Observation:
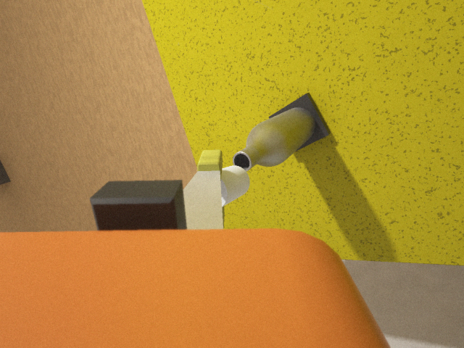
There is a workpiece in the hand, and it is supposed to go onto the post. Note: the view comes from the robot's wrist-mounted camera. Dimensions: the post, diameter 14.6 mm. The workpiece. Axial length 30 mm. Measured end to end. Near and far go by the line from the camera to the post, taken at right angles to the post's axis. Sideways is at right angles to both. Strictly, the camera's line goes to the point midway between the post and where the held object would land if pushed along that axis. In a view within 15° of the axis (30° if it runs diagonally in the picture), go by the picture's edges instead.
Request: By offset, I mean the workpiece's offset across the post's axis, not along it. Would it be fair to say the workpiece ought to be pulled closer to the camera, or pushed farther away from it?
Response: pushed
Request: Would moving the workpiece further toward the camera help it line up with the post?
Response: No
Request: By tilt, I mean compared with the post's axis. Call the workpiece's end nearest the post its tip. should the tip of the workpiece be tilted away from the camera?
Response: no
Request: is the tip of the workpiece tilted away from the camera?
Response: yes
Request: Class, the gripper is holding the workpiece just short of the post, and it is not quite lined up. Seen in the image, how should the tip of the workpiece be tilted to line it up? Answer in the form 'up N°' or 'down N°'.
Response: up 6°
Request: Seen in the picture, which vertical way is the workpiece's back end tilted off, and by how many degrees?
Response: Up, 6°
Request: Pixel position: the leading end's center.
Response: [235, 181]
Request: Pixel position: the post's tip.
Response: [241, 162]
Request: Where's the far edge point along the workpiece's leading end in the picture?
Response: [223, 188]
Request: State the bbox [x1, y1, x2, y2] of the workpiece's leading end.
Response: [221, 165, 249, 196]
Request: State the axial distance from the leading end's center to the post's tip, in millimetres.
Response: 27.5 mm
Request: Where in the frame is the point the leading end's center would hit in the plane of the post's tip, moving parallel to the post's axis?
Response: [254, 166]
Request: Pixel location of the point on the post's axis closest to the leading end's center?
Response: [221, 175]
